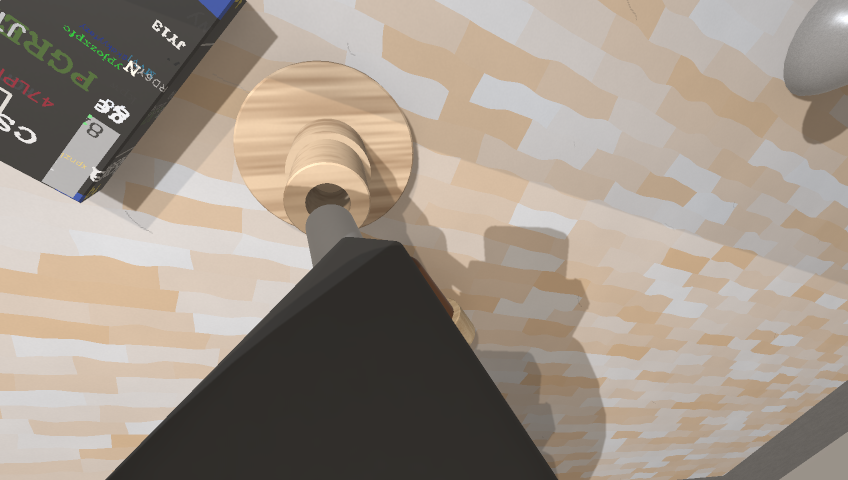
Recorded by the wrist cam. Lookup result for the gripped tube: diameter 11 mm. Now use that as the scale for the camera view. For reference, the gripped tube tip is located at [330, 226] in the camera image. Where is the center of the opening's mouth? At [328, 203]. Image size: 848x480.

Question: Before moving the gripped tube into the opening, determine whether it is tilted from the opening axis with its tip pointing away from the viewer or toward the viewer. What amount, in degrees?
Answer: Away, 4°
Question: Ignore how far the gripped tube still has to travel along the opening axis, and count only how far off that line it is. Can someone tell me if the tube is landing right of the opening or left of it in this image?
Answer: It's landing right of it.
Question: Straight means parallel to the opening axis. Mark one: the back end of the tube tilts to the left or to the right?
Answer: right
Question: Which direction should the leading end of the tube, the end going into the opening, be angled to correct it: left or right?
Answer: right
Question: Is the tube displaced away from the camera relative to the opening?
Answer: Yes
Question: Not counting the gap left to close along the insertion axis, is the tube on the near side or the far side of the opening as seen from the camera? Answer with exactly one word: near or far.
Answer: far
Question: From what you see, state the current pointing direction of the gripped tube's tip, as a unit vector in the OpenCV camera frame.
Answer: [-0.37, -0.45, 0.82]
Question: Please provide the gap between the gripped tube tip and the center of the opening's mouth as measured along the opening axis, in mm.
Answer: 10.9 mm
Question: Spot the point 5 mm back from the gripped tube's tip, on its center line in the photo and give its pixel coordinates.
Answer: [333, 236]
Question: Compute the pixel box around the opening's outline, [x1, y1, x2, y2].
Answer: [305, 183, 350, 223]
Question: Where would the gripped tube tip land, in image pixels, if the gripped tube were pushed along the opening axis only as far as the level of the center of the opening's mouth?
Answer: [330, 206]
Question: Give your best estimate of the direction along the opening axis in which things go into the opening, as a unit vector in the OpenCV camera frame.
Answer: [-0.22, -0.50, 0.83]
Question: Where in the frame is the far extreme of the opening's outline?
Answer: [327, 223]
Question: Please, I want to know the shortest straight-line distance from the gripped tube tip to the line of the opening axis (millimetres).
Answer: 0.9 mm
